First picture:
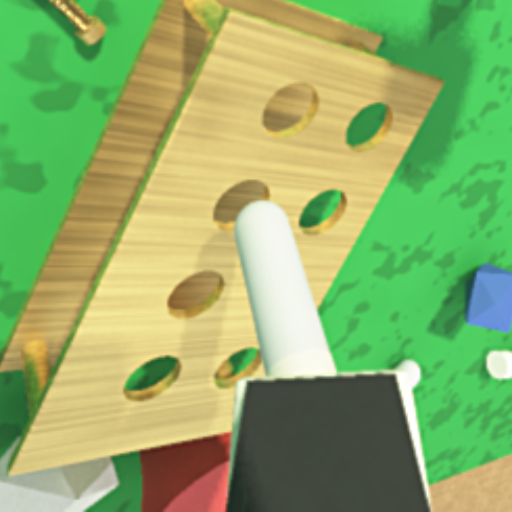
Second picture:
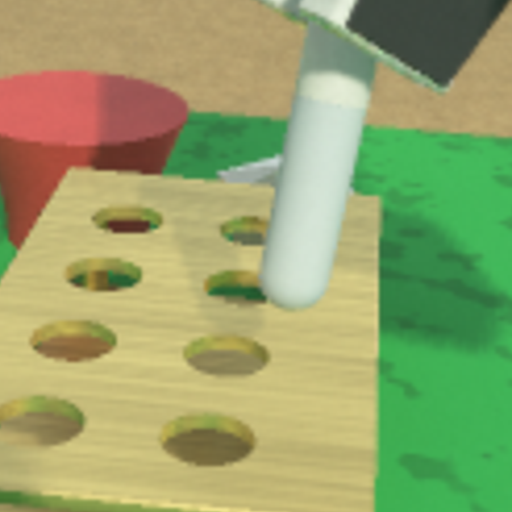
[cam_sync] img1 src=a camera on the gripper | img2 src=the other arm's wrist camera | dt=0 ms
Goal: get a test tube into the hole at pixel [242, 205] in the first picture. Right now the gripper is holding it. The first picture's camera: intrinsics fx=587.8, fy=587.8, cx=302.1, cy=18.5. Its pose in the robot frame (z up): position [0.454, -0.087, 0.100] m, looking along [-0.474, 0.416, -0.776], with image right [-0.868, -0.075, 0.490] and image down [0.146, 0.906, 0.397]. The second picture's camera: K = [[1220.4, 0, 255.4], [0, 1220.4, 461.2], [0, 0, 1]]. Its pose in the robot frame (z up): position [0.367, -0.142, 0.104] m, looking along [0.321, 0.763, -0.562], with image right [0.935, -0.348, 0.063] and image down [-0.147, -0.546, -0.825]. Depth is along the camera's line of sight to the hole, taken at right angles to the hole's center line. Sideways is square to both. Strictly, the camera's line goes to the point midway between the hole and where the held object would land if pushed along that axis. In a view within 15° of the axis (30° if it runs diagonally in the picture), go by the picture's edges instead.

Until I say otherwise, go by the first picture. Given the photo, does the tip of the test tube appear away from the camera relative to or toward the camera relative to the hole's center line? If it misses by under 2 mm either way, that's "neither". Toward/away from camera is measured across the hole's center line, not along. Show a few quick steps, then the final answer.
The first picture: tip at (255, 207), hole at (242, 205)
The second picture: tip at (287, 309), hole at (226, 355)
Let g be the gap along the axis, d the offset away from the first picture's camera, and s the offset to the right in the first picture
s ≈ 1.8 mm
In the first picture it looks 1.4 mm out along the axis: 0.75 g + 0.66 d - 0.01 s = 1.4
In the second picture it looks 7.0 mm across the axis (right is positive): -0.73 d - 0.68 s = 7.0
Solving: g = 11.8 mm, d = -11.3 mm
Final answer: toward

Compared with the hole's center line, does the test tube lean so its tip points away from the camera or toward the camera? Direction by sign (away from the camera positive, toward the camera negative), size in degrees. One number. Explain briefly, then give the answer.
If it were straight, the test tube would be seen about 49° from end-on
It's seen about 54° from end-on
Its tail end leans 54 - 49 = 5° away from the camera, so its tip points toward the camera
Final answer: -5

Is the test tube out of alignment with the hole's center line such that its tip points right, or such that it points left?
right
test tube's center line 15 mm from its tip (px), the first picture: (279, 295)
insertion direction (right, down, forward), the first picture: [-0.49, -0.40, 0.78]
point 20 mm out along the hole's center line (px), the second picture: (234, 213)
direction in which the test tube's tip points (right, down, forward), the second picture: [-0.19, 0.92, 0.34]
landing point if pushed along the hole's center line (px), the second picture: (279, 393)
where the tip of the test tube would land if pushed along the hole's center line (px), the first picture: (226, 163)

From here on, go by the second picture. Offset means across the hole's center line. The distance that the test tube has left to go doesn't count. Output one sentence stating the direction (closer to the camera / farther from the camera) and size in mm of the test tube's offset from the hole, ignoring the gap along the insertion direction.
The test tube is 8.8 mm closer to the camera.

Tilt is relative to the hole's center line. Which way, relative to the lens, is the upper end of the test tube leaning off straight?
Away from the lens

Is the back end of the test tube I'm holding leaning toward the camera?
No.
